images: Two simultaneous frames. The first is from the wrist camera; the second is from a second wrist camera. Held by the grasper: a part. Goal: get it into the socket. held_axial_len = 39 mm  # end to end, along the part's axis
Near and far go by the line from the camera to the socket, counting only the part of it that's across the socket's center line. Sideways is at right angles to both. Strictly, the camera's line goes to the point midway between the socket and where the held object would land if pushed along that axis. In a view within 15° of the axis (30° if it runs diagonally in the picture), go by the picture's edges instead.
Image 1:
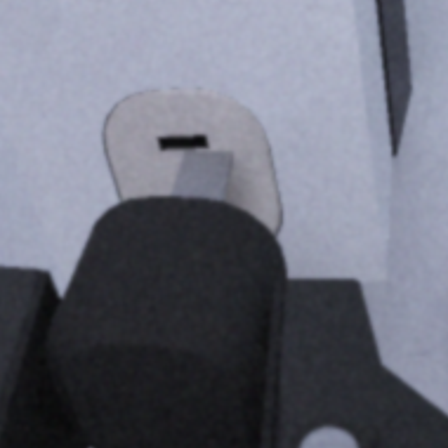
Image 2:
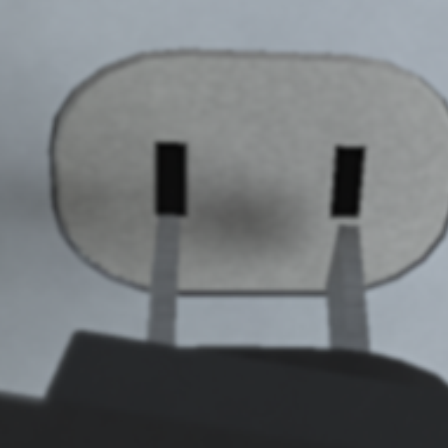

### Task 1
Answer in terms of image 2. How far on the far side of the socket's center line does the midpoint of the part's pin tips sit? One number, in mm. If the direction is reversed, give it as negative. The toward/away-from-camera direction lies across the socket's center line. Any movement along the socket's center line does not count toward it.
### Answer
3.7

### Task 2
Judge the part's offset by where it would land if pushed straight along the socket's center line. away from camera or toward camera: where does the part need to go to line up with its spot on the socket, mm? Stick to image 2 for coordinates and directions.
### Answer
toward camera, 3.7 mm
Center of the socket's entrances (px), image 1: (192, 180)

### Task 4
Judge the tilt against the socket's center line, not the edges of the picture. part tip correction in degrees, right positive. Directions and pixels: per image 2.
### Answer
2

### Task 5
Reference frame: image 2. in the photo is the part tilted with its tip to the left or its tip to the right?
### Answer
left

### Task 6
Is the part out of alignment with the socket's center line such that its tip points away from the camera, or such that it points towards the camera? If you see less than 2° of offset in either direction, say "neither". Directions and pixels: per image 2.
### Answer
Towards

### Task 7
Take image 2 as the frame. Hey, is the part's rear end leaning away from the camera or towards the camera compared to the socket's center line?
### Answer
Away
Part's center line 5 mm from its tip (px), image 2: (256, 298)

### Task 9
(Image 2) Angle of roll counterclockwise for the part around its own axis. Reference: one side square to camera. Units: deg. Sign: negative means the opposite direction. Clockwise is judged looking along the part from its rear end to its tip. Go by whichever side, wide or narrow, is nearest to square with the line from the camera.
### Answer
-8
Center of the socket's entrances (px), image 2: (260, 181)
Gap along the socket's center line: 3.1 mm

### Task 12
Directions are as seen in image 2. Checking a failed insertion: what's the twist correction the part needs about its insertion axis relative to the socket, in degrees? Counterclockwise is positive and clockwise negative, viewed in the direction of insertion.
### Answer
5°

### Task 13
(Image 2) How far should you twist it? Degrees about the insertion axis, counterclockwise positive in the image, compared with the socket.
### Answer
+5
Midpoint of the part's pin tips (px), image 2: (255, 247)
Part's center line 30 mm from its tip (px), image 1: (174, 353)
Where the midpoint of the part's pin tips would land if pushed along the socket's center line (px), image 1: (218, 180)
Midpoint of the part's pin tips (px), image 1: (214, 194)
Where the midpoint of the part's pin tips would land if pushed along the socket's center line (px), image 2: (256, 219)
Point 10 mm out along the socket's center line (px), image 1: (176, 226)

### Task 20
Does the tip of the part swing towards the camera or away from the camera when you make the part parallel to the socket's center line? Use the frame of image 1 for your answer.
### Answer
Towards

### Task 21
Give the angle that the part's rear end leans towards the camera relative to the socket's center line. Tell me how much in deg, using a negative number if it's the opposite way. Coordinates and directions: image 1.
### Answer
3

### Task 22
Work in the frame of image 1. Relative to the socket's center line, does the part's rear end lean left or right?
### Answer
Right

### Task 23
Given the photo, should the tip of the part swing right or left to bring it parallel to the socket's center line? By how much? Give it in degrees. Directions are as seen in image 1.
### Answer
Right, 2°
